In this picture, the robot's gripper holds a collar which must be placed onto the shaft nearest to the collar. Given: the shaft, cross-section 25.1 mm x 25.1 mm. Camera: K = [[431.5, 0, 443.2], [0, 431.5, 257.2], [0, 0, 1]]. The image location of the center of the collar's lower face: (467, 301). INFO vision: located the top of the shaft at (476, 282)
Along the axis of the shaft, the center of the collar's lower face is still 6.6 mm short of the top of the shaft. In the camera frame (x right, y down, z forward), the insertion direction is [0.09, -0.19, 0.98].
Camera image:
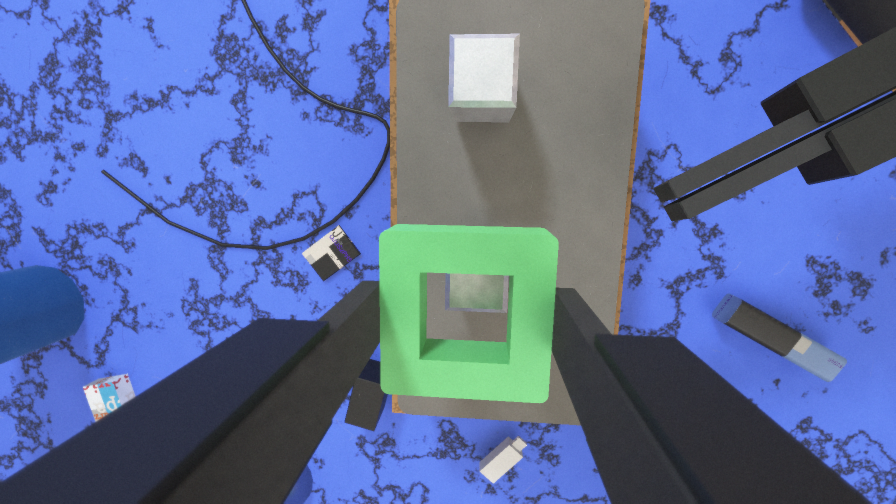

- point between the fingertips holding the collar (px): (465, 312)
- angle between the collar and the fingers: 0 degrees
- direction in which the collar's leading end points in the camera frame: [0.09, -0.19, 0.98]
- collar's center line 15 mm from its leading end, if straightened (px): (465, 314)
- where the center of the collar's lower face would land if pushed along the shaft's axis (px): (467, 297)
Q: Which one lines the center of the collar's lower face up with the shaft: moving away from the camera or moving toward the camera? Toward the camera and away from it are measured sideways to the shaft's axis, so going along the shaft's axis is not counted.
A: toward
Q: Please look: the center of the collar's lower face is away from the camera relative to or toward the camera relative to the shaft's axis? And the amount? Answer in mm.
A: away, 6 mm
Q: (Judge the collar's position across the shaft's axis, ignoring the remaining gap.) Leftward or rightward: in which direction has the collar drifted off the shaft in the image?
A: Leftward
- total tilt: 0 degrees
